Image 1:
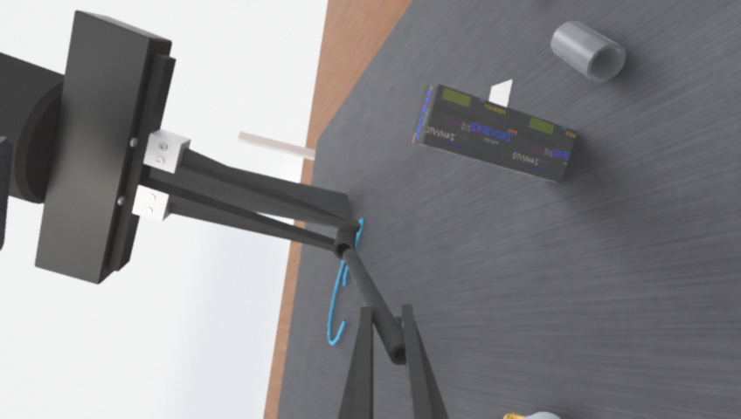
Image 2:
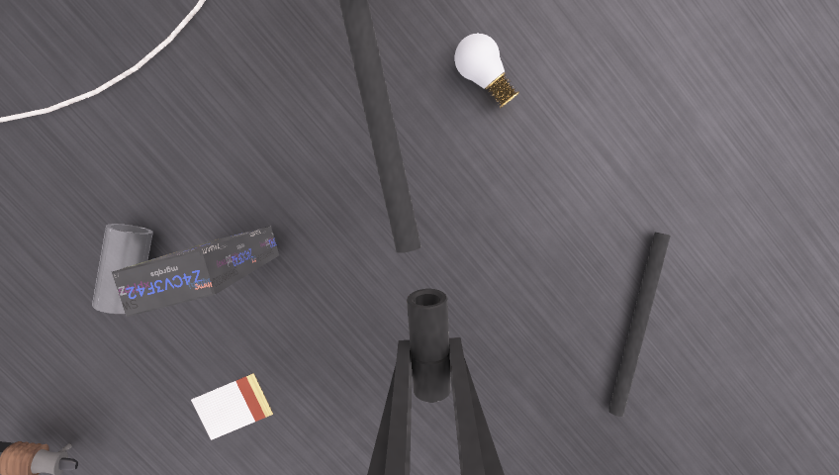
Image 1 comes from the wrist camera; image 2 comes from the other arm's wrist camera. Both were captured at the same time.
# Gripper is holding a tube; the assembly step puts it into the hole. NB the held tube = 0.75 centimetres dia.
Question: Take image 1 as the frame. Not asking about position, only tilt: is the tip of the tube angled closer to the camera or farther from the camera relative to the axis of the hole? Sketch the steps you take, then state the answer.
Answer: Tip at (349, 255)
50 mm back along its center line: (369, 293)
If it were straight, that would be at (343, 304)
The difference has a component of 12.5 px closer to the camera
At about 2.17 px/mm, that's 12.5 / 2.17 = 5.8 mm
Its back end leans asin(5.8 / 50) = 7° that way, so its tip points farther from the camera
=> farther
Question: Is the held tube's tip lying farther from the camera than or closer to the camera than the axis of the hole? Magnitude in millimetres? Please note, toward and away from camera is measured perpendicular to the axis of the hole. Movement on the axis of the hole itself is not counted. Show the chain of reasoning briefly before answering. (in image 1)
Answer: Image 1: tip at (349, 255), hole at (344, 250)
Image 2: tip at (408, 248), hole at (427, 297)
Let g be the gap along the axis, d the offset away from image 1's camera, and s the offset to the right in image 1
s ≈ 3.5 mm
In image 1 it looks 2.2 mm out along the axis: 0.39 g + 0.92 d - 0.02 s = 2.2
In image 2 it looks 14.3 mm out along the axis: 0.88 g + 0.1 d + 0.47 s = 14.3
Solving: g = 14.8 mm, d = -3.8 mm
=> closer, 3.8 mm
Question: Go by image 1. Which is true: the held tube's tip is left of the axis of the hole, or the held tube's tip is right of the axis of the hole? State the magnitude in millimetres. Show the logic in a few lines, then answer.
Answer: Tip at (349, 255), hole at (344, 250)
Gap along the axis ≈ 14.8 mm
Pushed straight in, it lands at (351, 244)
Its miss has a component of 6.4 px right
Scale that way ≈ 1.81 px/mm
Offset = 6.4 / 1.81 = 3.5 mm
=> right, 3.5 mm
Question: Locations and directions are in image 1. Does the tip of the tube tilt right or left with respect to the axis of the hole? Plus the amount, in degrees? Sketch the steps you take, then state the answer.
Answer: Tip at (349, 255)
50 mm back along its center line: (369, 293)
If it were straight, that would be at (343, 304)
The difference has a component of 24.5 px right
At about 2.44 px/mm, that's 24.5 / 2.44 = 10.0 mm
Its back end leans asin(10.0 / 50) = 12° that way, so its tip points left
=> left, 12°
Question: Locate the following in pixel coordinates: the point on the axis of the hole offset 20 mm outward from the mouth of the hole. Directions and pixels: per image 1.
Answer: (341, 265)
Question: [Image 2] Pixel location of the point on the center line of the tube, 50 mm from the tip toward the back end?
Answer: (369, 72)
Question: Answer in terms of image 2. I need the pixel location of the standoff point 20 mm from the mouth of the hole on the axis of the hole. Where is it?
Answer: (423, 234)
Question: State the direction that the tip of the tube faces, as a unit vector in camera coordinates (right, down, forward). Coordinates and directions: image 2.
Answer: [0.21, 0.96, 0.20]
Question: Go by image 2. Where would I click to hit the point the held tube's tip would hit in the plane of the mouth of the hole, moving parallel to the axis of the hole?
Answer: (411, 294)
